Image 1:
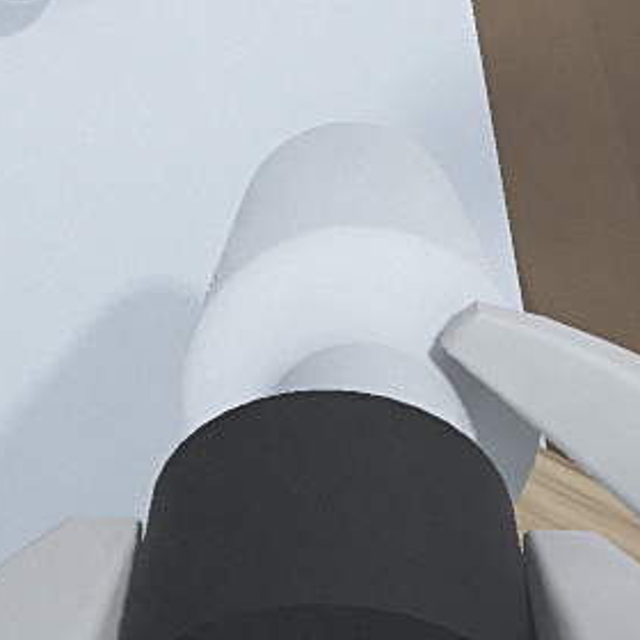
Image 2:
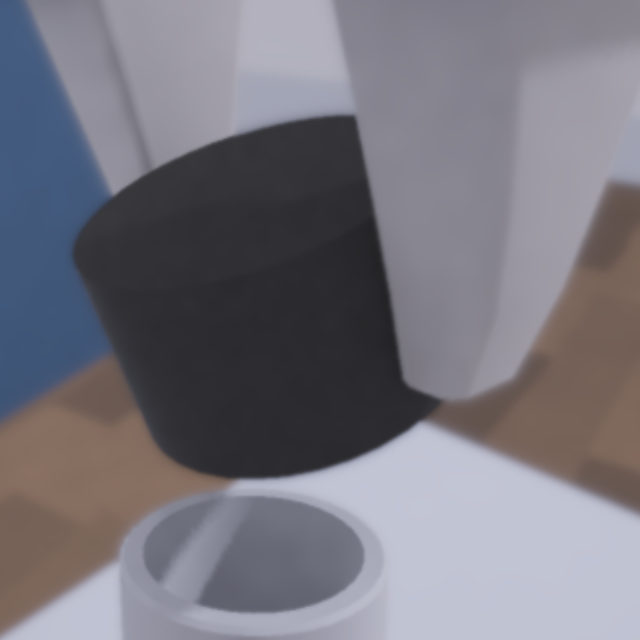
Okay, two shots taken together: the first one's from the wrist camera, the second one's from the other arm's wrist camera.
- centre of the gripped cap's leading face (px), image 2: [302, 368]

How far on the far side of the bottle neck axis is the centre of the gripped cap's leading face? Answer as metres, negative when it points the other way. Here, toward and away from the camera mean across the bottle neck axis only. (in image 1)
-0.0074

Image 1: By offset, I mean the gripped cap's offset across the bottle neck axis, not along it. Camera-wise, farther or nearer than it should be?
Nearer

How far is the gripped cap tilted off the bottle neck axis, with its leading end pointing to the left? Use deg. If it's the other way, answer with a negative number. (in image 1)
-1

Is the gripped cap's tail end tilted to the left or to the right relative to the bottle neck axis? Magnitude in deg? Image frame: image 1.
left, 1°
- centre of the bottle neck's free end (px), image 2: [253, 547]
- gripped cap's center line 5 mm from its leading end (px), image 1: [330, 588]
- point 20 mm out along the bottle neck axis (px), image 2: [252, 292]
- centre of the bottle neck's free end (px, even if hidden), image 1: [366, 536]
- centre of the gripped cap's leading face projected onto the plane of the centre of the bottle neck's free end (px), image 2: [301, 505]
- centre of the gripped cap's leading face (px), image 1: [330, 525]
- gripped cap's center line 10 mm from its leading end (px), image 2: [266, 261]
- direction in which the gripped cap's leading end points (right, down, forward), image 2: [0.32, 0.85, 0.42]
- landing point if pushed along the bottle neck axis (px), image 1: [331, 449]
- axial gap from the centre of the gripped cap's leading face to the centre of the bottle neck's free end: 0.0120 m

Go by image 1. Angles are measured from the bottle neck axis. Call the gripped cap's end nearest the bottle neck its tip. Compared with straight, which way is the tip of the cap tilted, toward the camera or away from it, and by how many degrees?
Toward the camera, 22°

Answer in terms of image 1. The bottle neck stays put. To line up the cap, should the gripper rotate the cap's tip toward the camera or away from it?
Rotate the tip 22° away from the camera.
